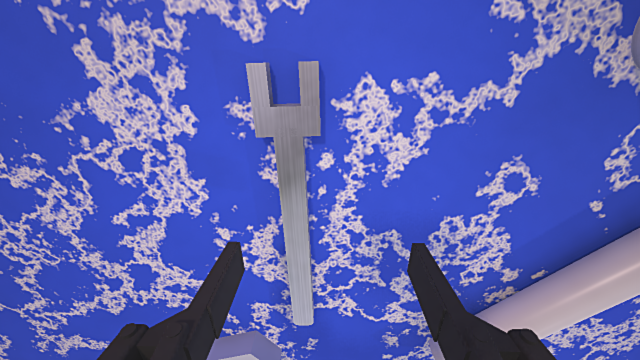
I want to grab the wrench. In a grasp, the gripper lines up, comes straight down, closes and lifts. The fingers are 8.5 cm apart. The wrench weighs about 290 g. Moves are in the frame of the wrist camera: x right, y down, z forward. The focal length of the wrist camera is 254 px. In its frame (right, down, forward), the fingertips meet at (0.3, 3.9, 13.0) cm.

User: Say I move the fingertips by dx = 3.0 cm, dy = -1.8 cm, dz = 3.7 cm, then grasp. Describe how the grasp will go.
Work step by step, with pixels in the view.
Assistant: Open fingertips: (304, 212) and (434, 212)
Their height above the table: 0.7 cm
Way in: a finger hits the wrench at (302, 202).
Answer: A finger hits the wrench on the way in.
